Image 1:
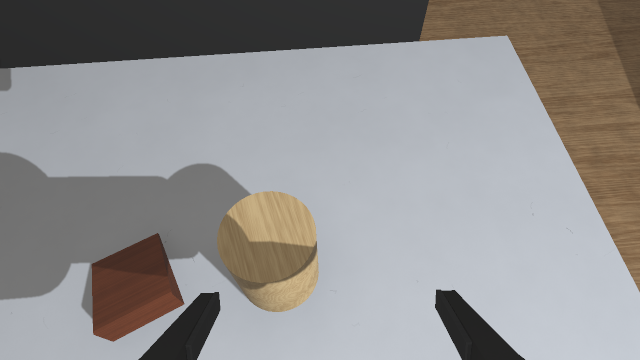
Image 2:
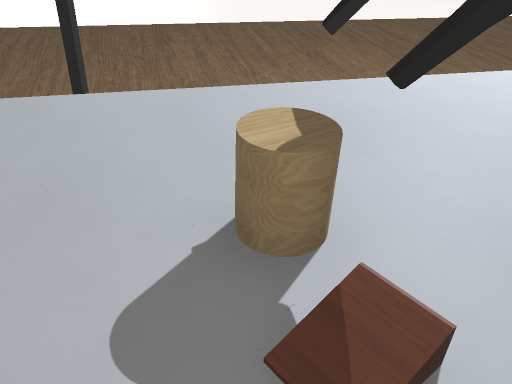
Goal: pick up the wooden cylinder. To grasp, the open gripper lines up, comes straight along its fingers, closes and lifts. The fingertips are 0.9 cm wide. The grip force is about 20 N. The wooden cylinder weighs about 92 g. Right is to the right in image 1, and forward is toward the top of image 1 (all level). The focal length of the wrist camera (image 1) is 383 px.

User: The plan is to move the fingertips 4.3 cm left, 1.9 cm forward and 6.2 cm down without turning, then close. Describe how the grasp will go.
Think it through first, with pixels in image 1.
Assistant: Open fingertips: (178, 295) and (333, 293)
Their height above the table: 3.1 cm
Way in: clear.
The fingers overlap it by 0.8 cm from their tips.
They meet a corner or a slope.
That's too steep for friction to hold.
Answer: It slips out as the fingers close.

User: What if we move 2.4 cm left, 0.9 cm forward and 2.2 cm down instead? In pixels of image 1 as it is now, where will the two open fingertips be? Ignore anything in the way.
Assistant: (185, 294) and (373, 292)

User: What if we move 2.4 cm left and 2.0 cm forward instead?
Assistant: (174, 257) and (376, 254)

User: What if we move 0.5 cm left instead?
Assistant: (207, 300) and (422, 298)
